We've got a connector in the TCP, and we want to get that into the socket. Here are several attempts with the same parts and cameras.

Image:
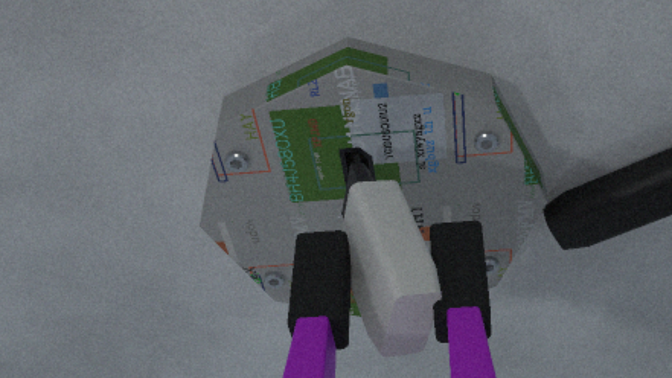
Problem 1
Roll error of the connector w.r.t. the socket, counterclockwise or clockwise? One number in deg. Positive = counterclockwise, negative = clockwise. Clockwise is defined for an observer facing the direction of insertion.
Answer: -16.6
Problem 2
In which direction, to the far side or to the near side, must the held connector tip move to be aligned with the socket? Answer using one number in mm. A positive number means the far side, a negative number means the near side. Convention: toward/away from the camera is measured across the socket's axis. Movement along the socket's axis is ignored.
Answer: 4.5
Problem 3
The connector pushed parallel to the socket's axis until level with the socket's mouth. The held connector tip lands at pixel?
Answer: [356, 160]
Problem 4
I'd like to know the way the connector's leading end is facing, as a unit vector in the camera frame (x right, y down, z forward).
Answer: [-0.29, -0.72, 0.63]

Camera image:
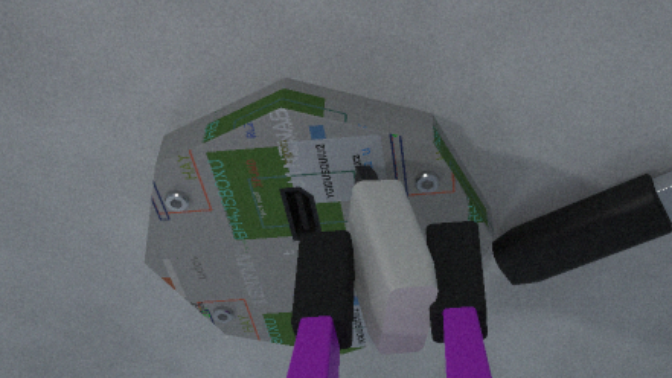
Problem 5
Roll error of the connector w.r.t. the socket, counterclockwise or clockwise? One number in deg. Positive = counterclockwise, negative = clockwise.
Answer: -14.6
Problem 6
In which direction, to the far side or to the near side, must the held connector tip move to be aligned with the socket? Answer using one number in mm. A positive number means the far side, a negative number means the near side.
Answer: 9.4
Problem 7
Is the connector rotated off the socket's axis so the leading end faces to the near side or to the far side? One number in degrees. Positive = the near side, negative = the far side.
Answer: -5.4
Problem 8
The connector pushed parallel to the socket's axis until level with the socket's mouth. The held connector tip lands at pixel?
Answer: [363, 187]
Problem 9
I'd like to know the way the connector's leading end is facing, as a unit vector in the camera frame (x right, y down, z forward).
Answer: [-0.23, -0.68, 0.69]

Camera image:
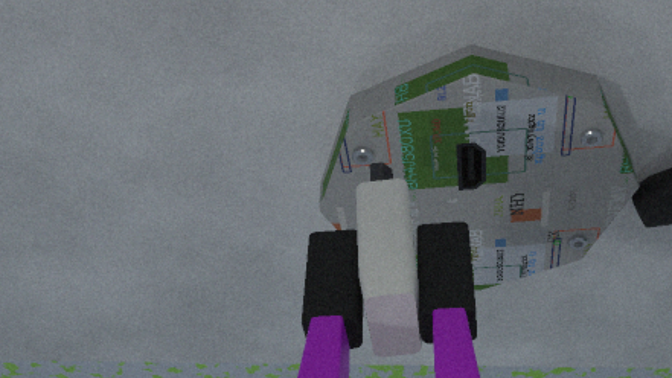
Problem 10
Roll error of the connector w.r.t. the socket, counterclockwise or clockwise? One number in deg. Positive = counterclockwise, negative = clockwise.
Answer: -0.3
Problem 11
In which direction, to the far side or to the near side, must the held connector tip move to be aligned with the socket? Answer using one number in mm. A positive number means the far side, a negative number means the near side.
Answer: 18.9
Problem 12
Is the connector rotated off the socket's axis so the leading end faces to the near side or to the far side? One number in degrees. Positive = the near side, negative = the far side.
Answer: -6.5
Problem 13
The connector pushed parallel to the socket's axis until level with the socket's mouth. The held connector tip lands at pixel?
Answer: [383, 115]
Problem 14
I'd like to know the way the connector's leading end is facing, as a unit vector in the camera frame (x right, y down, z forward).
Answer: [-0.05, -0.73, 0.68]

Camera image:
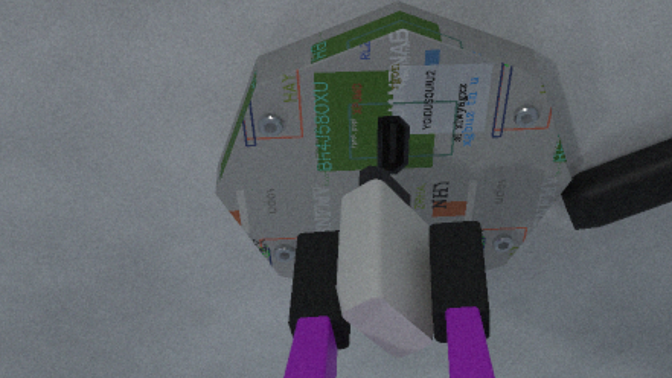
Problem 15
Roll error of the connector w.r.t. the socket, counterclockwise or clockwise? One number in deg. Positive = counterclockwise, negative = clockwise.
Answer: 38.6
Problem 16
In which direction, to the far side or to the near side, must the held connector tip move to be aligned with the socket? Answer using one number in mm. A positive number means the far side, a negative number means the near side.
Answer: -2.0
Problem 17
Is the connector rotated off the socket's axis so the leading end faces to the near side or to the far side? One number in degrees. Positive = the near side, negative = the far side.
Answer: -0.7
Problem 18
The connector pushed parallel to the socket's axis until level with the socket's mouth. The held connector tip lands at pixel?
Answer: [384, 154]
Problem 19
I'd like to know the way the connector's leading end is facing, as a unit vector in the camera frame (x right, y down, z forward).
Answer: [0.00, -0.75, 0.66]

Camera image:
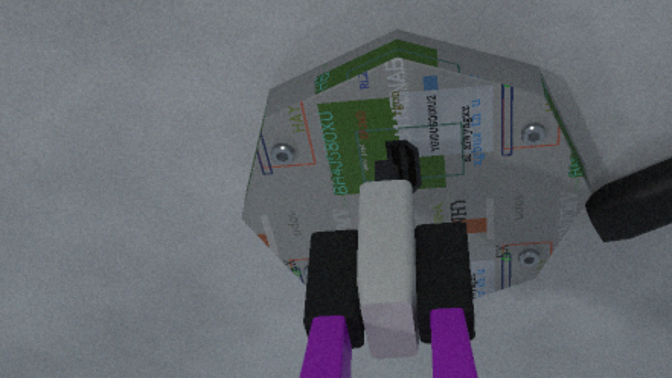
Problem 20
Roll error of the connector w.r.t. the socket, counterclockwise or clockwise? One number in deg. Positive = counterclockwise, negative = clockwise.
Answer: 0.0
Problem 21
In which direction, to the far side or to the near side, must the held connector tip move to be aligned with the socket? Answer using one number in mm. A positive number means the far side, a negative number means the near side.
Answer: 4.3
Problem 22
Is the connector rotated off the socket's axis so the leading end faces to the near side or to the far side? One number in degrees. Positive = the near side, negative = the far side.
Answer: 1.6
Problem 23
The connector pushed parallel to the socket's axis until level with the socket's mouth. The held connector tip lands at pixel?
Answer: [389, 154]
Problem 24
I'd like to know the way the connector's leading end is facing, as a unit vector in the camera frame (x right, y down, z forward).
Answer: [0.00, -0.77, 0.64]

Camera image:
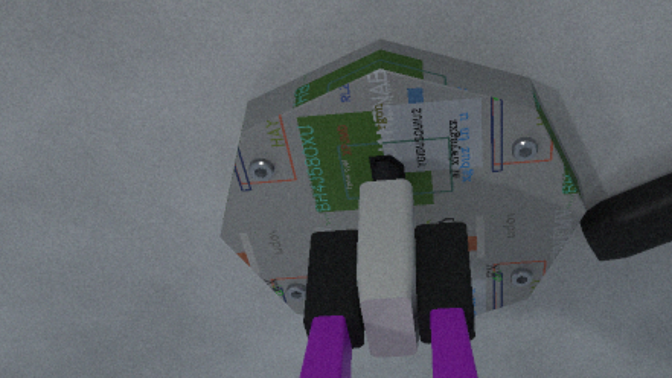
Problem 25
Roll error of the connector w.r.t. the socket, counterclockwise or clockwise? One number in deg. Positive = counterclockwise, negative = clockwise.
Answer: 0.0
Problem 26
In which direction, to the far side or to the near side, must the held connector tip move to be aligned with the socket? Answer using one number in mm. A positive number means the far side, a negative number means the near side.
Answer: 0.0
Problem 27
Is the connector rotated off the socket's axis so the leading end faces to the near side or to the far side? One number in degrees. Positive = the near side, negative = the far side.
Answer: 0.0
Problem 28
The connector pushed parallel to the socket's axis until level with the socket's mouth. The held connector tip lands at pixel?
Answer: [389, 184]
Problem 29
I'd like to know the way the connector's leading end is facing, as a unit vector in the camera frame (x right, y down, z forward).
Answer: [0.00, -0.75, 0.66]
